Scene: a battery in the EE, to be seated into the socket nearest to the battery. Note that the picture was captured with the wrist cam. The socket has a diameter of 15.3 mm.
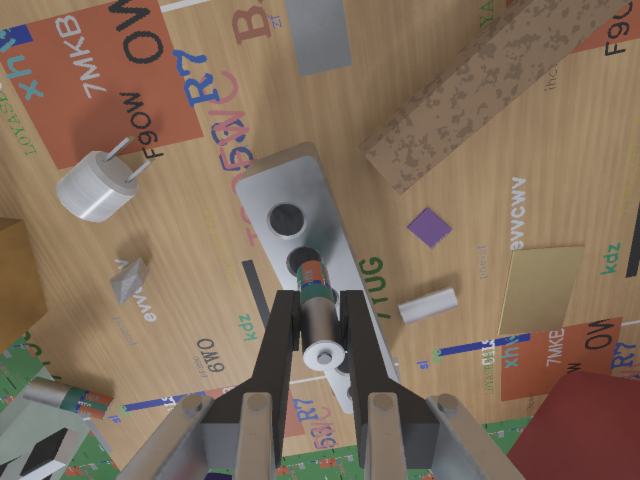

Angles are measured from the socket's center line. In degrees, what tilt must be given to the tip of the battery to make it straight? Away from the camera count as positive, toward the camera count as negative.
+3°

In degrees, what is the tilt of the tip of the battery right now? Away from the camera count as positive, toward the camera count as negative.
-3°

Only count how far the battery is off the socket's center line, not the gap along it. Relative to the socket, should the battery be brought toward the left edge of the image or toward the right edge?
It should be brought toward the left edge.

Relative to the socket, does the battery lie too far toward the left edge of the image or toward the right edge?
It lies too far toward the right edge.

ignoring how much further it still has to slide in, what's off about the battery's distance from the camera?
it's too far

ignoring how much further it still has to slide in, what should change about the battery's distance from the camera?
make it closer

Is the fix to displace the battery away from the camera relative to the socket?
No

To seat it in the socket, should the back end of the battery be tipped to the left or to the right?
left

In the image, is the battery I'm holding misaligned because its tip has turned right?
No
